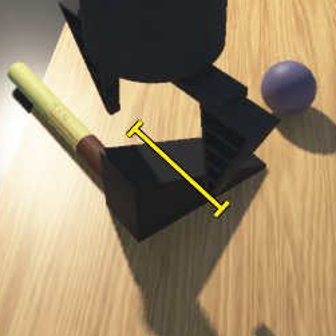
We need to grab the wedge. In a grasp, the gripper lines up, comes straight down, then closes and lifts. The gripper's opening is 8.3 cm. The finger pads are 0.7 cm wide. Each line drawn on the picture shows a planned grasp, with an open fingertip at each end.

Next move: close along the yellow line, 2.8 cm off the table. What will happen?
It's held firmly, and lifts cleanly.
